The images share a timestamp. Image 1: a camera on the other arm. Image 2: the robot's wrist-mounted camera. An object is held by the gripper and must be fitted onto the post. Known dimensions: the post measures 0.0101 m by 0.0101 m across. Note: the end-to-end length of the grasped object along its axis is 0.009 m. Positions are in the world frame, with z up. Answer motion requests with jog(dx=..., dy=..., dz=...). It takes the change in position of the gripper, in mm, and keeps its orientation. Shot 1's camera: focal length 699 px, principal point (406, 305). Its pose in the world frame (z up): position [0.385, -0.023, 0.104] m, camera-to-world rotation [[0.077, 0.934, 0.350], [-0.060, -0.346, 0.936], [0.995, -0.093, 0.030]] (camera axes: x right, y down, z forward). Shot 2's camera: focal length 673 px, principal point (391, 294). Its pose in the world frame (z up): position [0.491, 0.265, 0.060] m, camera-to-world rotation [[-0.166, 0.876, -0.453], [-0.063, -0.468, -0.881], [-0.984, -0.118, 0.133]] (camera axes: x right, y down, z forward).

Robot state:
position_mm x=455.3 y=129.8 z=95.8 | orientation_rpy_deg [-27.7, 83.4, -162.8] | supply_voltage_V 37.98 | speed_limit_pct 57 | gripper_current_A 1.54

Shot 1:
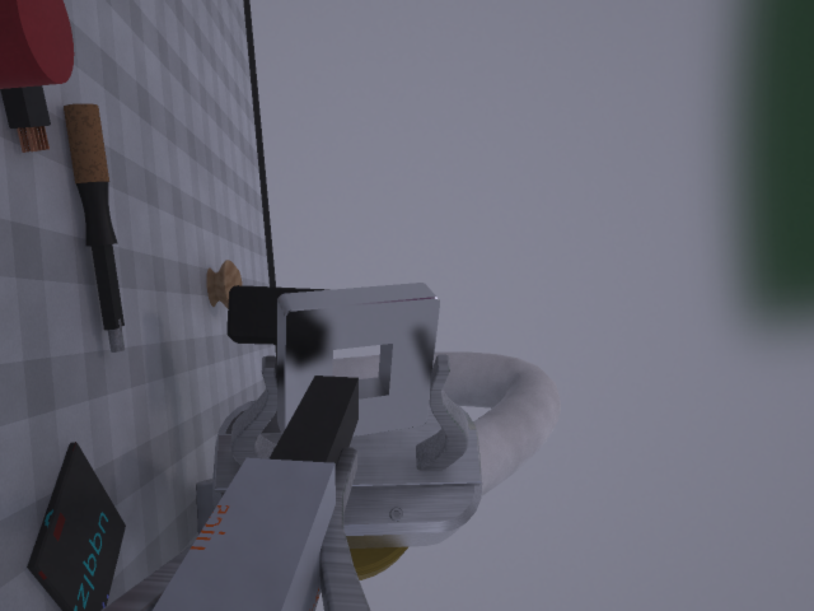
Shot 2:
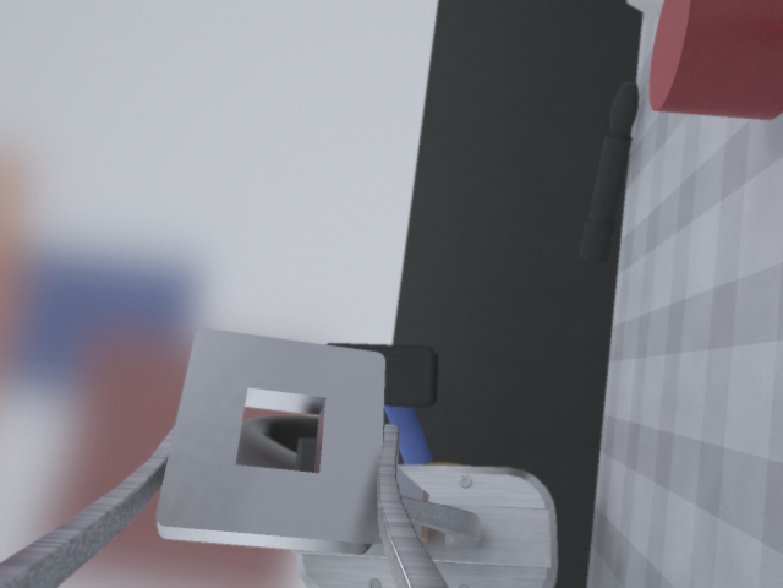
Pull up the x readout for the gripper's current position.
455.3
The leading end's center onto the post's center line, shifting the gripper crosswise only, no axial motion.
jog(dx=-0.2, dy=0.5, dz=-3.6)
